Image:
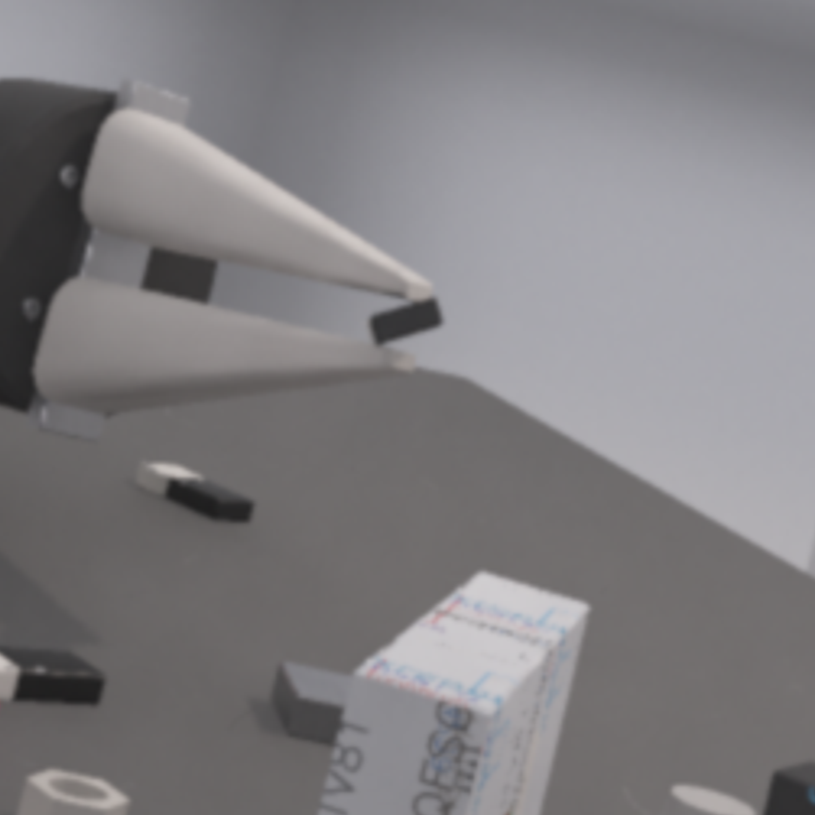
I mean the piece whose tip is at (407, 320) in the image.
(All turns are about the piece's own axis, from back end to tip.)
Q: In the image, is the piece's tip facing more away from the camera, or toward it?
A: Toward
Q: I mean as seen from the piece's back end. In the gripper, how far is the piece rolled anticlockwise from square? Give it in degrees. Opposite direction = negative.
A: -30.2
